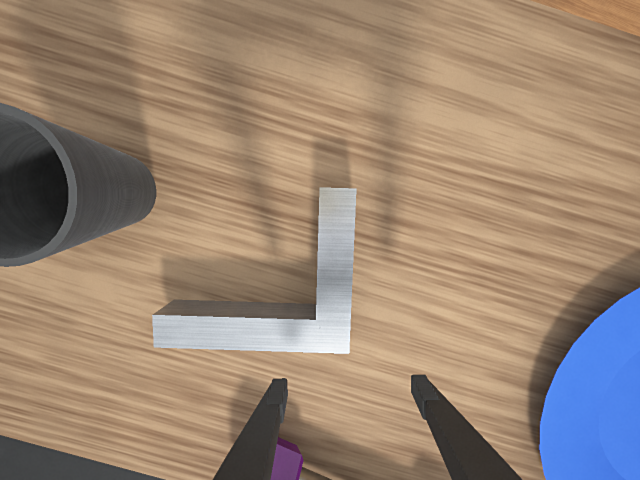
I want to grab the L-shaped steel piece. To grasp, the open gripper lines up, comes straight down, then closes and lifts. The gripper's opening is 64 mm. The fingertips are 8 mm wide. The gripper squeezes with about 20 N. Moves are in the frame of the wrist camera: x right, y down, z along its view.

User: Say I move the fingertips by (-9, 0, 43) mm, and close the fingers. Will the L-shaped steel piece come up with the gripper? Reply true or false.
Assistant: false

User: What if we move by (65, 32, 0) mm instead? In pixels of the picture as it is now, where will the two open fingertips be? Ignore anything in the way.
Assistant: (412, 448) and (536, 445)

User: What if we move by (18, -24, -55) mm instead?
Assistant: (322, 391) and (506, 386)

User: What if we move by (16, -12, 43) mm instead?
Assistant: (319, 338) and (416, 335)

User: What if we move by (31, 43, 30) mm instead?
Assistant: (342, 434) and (446, 431)

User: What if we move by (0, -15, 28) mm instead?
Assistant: (292, 341) and (397, 338)

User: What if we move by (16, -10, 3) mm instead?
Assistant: (318, 364) and (439, 361)

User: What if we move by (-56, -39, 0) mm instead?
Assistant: (180, 311) and (302, 307)

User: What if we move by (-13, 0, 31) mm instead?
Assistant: (271, 363) and (374, 360)
